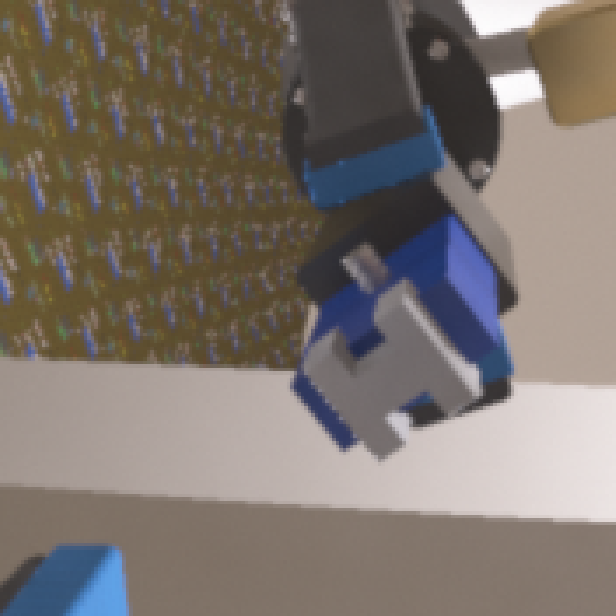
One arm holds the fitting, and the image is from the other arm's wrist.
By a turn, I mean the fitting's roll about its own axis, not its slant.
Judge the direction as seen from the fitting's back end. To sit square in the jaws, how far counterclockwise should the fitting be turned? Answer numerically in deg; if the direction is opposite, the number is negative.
18
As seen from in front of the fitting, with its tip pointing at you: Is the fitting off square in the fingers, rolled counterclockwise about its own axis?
yes
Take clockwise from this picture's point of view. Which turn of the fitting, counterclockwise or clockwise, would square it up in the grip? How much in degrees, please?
clockwise, 18°
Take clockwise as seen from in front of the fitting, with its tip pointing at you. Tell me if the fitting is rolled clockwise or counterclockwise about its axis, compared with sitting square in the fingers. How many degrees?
counterclockwise, 18°
